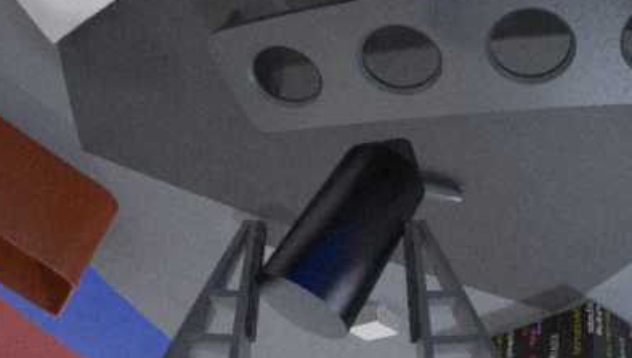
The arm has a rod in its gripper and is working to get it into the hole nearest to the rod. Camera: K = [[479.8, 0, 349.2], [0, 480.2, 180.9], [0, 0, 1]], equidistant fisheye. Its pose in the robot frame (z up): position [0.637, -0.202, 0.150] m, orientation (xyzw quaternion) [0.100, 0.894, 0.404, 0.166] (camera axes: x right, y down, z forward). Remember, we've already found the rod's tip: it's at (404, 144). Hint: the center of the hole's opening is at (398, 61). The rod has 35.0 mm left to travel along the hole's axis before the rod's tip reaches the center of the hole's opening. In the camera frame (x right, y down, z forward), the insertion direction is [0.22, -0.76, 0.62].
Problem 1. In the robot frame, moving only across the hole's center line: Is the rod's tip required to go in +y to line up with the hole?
No
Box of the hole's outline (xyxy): [360, 28, 437, 92]
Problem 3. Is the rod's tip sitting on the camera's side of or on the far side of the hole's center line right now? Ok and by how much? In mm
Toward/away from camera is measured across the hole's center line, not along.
1 mm to the far side
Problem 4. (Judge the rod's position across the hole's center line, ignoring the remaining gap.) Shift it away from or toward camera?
Toward
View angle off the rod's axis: 48 degrees
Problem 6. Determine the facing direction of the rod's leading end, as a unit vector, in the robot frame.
[-0.24, 0.10, -0.96]
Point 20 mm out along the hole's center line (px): (389, 100)
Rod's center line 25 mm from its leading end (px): (364, 207)
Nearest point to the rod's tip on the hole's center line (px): (380, 135)
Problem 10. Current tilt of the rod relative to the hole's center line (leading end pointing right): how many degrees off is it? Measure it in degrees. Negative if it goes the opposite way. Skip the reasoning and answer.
15
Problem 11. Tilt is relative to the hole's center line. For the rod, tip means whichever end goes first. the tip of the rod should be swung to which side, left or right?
left
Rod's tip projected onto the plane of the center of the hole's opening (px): (418, 69)
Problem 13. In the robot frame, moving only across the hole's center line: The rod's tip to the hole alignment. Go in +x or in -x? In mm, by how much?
6 mm +x
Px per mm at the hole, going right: 3.1
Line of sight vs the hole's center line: 37 degrees
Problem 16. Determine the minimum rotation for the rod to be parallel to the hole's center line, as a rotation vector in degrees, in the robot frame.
[-6, -14, 0]
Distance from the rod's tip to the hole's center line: 7 mm
